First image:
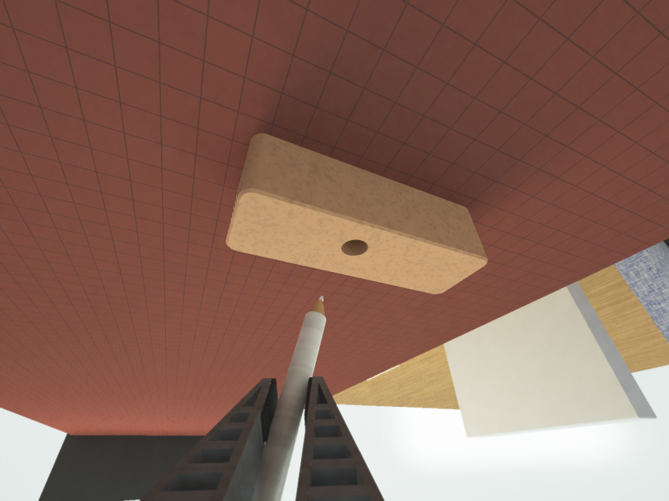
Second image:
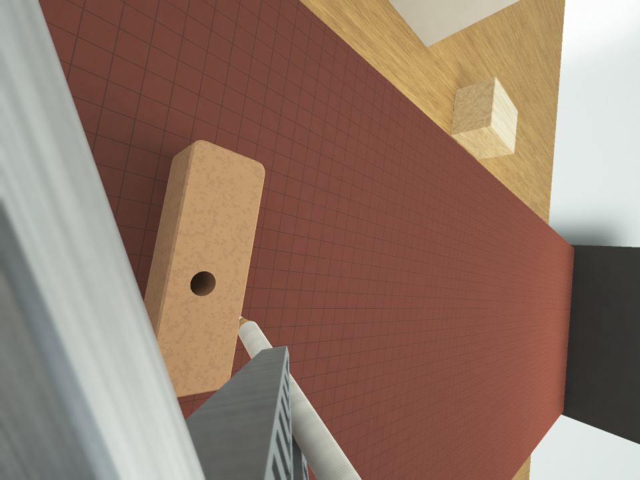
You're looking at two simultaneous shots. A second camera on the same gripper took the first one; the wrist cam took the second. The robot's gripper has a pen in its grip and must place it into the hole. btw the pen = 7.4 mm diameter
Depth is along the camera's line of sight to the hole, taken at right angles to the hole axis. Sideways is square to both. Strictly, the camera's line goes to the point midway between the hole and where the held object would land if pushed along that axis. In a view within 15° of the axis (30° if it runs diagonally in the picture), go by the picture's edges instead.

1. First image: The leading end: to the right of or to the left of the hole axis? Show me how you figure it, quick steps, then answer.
Leading end at [321, 296], hole at [354, 248]
Gap along the axis ≈ 18.1 mm
Pushed straight in, it lands at [321, 255]
Its miss has a component of 33.2 px to the left
Scale that way ≈ 2.52 px/mm
Offset = 33.2 / 2.52 = 13.2 mm
So: Left
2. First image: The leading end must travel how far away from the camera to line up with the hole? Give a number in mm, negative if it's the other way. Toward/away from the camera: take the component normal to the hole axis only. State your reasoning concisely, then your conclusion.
The first image: leading end at [321, 296], hole at [354, 248]
The second image: leading end at [240, 317], hole at [203, 283]
Let g be the gap along the axis, d the offset away from the first image's camera, and s the offset to the right in the first image
s ≈ -13.2 mm
In the first image it looks 16.7 mm out along the axis: 0.81 g + 0.59 d + 0.04 s = 16.7
In the second image it looks 6.2 mm across the axis (down is positive): -0.7 d - 0.71 s = 6.2
Solving: g = 18.0 mm, d = 4.5 mm
So: -4.5
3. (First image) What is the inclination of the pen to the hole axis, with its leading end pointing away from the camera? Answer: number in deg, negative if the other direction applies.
12
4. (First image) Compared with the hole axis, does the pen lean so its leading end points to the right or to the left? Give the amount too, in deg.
12 deg right
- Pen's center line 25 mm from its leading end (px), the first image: [303, 359]
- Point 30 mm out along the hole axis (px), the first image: [360, 320]
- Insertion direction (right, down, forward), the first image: [-0.03, -0.81, 0.59]
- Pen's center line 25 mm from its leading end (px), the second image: [263, 355]
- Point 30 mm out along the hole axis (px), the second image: [234, 296]
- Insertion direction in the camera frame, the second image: [-0.66, -0.03, 0.75]
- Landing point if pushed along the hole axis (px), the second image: [221, 307]
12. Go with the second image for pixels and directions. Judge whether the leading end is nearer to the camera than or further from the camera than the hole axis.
Further
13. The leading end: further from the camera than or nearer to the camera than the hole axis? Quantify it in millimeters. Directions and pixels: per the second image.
12.8 mm further
